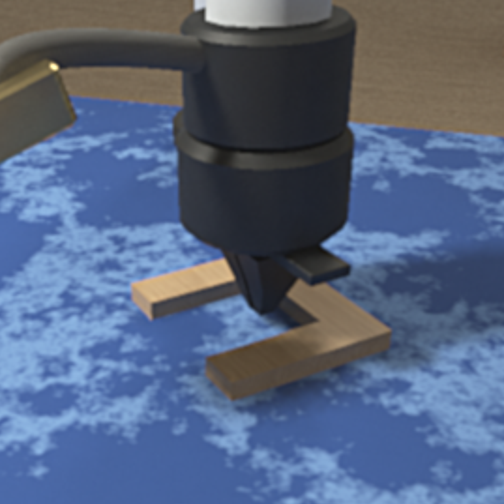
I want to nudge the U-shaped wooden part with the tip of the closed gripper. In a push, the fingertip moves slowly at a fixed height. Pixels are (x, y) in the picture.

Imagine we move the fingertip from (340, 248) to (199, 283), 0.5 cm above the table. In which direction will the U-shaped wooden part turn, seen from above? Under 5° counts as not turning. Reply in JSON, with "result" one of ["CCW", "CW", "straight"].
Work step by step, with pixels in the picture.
In the picture, it goes mostly left.
The center of mass is at (267, 310).
The push's line passes above the center of mass.
Pushing left, above the center of mass, turns it counterclockwise.
Answer: {"result": "CCW"}
